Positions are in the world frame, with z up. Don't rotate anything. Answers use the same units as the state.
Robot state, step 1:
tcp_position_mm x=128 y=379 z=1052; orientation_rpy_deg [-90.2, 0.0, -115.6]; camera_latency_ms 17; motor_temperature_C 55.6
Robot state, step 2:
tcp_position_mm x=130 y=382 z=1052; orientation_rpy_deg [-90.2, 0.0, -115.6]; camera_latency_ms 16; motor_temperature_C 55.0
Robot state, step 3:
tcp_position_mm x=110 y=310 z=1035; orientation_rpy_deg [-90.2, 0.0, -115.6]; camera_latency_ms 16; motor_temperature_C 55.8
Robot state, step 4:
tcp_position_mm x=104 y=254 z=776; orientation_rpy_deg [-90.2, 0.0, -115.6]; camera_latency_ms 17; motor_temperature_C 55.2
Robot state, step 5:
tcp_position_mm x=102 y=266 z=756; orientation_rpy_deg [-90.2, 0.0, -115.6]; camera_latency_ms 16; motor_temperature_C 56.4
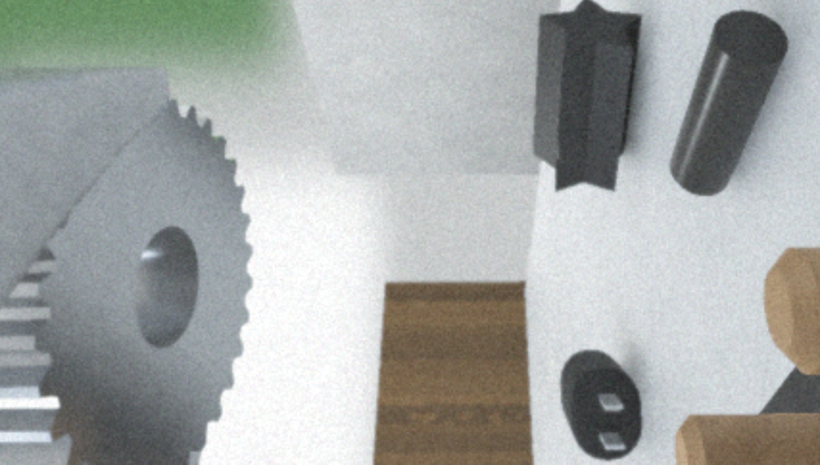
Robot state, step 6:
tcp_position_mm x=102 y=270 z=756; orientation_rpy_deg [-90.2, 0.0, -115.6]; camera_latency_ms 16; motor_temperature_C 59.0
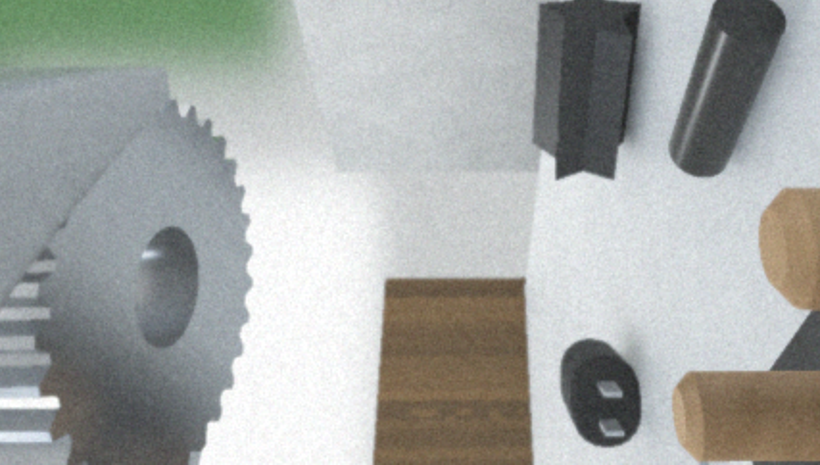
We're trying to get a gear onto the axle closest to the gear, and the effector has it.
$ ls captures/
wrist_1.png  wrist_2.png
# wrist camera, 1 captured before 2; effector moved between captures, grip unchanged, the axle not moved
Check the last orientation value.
[-90.2, 0.0, -115.6]
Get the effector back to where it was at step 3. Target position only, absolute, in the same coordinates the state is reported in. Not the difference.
x=110 y=310 z=1035
